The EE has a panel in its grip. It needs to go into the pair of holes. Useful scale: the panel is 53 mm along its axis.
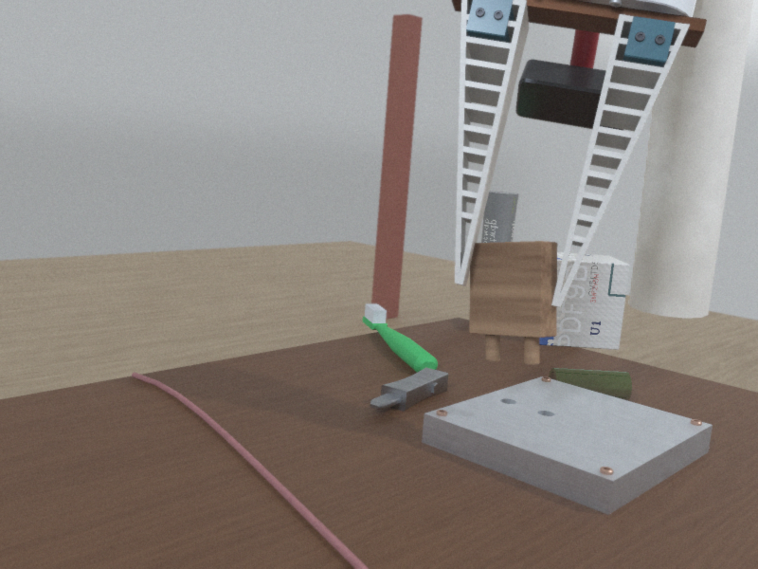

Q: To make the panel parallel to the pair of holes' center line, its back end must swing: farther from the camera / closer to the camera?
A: Closer
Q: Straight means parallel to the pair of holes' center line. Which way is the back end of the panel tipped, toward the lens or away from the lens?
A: Away from the lens
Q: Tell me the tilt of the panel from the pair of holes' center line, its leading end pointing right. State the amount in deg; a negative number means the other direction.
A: 5.7
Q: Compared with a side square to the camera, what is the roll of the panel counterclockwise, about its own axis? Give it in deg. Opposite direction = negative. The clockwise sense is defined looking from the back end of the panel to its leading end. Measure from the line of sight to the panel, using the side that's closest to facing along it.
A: -33.3
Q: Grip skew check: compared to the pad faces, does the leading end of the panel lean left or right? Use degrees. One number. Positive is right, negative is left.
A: 12.4
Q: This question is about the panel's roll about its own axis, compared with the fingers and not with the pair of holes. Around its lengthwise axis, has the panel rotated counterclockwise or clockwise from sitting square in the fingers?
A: Clockwise
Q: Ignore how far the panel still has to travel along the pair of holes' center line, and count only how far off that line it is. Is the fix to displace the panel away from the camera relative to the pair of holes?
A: Yes
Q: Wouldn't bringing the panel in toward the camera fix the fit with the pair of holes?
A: No
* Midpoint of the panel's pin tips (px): (511,362)
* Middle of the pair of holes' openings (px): (527,407)
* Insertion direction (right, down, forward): [-0.08, 0.98, 0.17]
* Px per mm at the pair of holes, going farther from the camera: 0.7
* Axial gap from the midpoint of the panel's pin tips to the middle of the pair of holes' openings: 25 mm
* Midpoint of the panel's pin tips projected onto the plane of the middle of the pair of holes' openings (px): (506,415)
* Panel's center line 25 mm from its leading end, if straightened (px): (517,307)
